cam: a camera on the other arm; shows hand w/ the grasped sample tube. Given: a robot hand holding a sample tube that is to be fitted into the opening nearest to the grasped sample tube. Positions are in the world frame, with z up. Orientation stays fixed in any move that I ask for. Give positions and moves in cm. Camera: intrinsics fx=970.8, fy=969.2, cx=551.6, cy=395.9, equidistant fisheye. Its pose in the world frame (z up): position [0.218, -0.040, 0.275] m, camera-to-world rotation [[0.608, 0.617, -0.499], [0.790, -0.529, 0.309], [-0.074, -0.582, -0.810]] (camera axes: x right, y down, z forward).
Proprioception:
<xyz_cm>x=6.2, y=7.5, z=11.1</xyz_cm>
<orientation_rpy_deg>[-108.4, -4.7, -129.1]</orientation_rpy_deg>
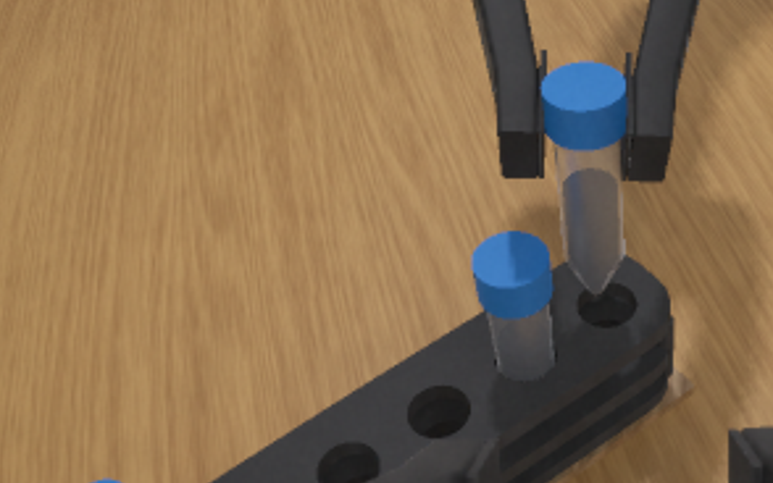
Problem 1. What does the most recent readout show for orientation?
[-108.4, -4.7, -129.1]

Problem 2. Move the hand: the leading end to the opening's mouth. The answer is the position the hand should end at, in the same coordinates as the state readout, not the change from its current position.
x=6.2, y=7.9, z=10.2
